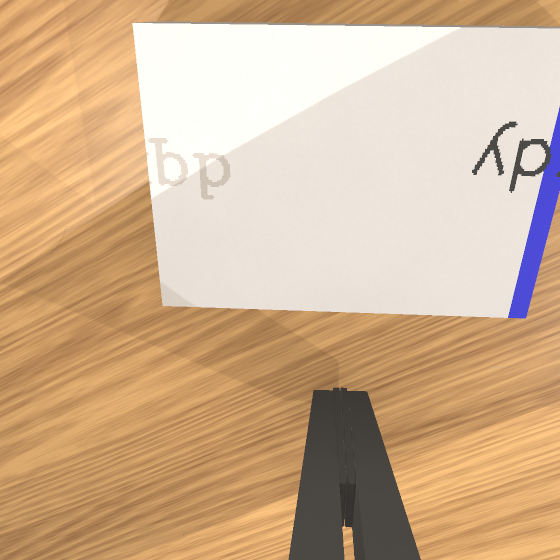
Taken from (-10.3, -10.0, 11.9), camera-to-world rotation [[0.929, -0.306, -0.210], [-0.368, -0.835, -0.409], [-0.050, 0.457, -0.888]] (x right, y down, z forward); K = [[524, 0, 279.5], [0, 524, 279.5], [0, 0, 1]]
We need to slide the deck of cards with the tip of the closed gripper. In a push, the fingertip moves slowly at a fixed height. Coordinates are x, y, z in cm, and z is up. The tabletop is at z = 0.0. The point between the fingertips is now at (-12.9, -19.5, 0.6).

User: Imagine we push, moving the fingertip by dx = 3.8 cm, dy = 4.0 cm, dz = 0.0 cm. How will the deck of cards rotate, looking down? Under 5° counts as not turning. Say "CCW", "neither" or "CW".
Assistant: CCW

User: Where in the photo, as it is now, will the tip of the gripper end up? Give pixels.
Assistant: (439, 239)
